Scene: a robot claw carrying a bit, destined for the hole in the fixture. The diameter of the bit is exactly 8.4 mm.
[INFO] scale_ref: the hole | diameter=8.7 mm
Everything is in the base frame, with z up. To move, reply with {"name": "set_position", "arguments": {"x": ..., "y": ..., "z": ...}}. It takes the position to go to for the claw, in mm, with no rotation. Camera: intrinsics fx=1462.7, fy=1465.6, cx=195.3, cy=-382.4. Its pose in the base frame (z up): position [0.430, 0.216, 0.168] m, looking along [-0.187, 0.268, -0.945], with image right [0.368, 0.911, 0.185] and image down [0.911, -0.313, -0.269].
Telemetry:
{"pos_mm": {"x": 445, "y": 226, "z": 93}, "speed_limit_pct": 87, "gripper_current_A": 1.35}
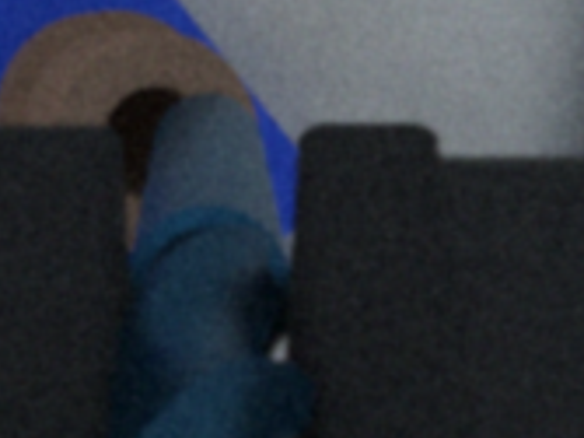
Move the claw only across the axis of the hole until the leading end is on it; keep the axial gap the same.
{"name": "set_position", "arguments": {"x": 443, "y": 223, "z": 93}}
